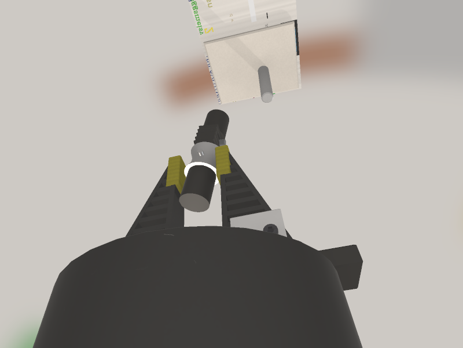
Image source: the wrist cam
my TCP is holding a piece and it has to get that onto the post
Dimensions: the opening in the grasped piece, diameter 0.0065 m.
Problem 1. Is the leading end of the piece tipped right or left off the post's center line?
right
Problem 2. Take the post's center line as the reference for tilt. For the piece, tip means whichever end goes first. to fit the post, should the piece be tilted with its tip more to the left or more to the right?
left
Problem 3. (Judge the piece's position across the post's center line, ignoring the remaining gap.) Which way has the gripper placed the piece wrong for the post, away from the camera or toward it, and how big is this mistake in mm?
Away from the camera, 9.9 mm.
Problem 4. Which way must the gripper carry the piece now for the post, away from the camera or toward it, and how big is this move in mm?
Toward the camera, 9.9 mm.
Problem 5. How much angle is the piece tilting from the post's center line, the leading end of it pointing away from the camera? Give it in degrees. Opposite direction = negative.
-1
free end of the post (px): (267, 98)
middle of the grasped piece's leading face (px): (218, 118)
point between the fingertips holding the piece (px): (201, 160)
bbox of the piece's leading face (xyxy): [206, 109, 229, 127]
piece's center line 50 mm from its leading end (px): (197, 192)
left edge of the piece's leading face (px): (206, 118)
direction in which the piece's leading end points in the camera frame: [0.15, -0.74, 0.65]
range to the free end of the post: 15.7 cm
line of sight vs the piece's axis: 39 degrees
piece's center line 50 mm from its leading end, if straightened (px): (214, 191)
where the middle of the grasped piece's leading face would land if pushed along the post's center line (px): (218, 117)
